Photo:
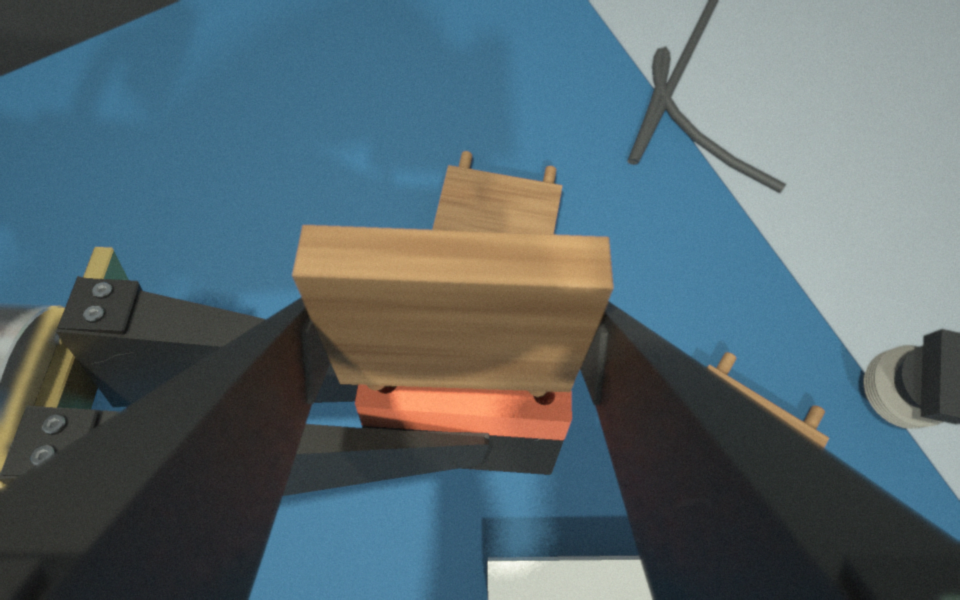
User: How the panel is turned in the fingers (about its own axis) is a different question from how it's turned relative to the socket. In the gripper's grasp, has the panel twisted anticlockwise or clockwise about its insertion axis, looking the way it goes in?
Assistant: Clockwise
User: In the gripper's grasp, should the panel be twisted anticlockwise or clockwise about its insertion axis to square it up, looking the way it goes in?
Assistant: Anticlockwise
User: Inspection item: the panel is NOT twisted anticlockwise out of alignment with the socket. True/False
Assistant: False
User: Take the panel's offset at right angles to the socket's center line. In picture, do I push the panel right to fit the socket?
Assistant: Yes
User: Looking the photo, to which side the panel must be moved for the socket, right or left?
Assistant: Right
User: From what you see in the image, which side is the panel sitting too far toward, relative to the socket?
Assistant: The left
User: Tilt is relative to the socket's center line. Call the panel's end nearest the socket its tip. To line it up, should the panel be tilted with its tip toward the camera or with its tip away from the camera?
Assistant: Tilt it 5.7° with its tip toward the camera.
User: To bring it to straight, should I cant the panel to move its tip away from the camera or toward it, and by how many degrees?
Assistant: Tip toward the camera, 5.7°
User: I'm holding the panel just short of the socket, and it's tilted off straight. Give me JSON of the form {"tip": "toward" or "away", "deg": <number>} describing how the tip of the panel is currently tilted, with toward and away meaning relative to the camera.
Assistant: {"tip": "away", "deg": 5.7}
